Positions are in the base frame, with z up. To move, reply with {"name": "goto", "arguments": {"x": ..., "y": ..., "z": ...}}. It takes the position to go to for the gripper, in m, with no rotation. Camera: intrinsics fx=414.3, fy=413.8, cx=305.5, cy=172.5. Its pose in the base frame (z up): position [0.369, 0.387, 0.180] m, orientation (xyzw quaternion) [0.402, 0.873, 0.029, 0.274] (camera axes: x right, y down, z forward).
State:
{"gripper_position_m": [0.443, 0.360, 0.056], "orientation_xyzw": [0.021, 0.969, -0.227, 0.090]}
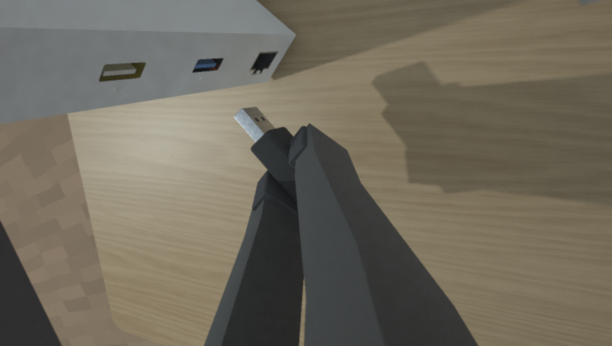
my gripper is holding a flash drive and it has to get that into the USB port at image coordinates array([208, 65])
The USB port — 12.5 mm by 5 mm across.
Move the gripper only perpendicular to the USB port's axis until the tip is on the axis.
{"name": "goto", "arguments": {"x": 0.433, "y": 0.360, "z": 0.068}}
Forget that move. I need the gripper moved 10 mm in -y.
{"name": "goto", "arguments": {"x": 0.443, "y": 0.350, "z": 0.056}}
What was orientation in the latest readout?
[0.021, 0.969, -0.227, 0.090]
